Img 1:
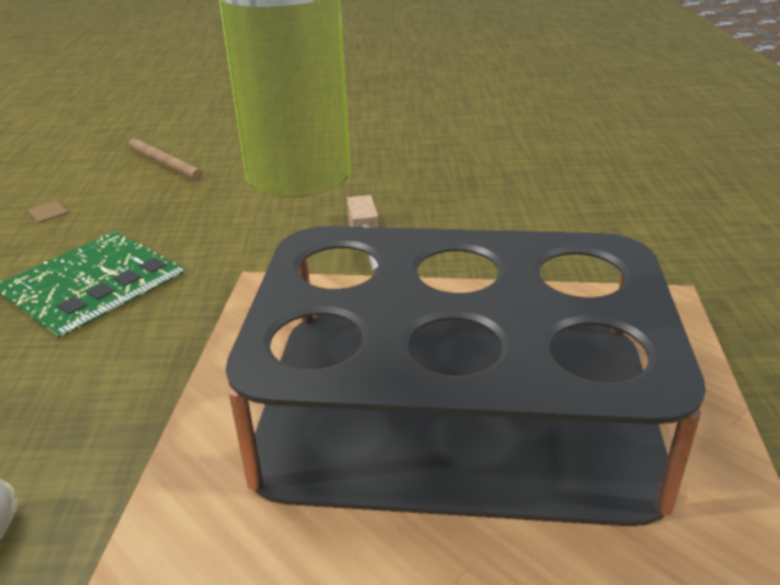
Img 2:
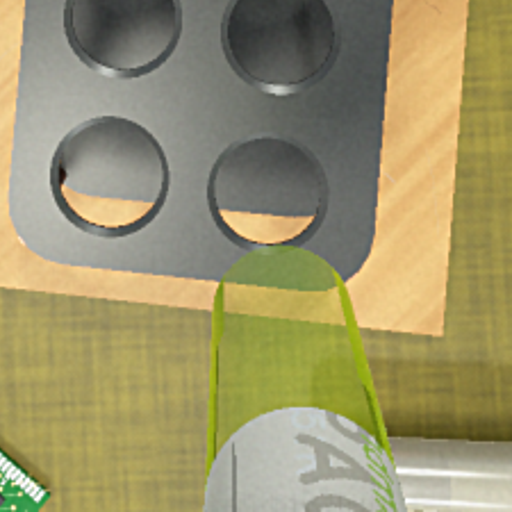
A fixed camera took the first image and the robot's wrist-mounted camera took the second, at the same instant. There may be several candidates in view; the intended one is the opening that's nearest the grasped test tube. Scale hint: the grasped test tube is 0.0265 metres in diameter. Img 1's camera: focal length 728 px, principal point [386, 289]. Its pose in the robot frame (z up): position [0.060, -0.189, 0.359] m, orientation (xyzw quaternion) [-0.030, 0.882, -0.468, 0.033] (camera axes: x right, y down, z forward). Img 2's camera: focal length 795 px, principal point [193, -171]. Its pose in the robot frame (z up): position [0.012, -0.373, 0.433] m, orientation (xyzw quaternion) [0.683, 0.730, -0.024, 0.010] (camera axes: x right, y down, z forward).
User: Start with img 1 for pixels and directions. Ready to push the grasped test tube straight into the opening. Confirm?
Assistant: Yes. It's lined up and straight, so push it straight in.
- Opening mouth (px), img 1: [316, 336]
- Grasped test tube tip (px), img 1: [298, 176]
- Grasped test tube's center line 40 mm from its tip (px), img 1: [281, 13]
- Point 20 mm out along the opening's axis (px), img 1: [310, 279]
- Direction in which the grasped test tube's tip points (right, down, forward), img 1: [0.03, 0.83, 0.56]
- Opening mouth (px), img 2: [267, 193]
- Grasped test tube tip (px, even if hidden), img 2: [282, 312]
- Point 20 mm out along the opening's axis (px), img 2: [272, 231]
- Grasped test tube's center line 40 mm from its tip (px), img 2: [300, 481]
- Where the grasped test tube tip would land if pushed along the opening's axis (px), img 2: [268, 193]
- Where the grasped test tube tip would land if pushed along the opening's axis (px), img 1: [315, 337]
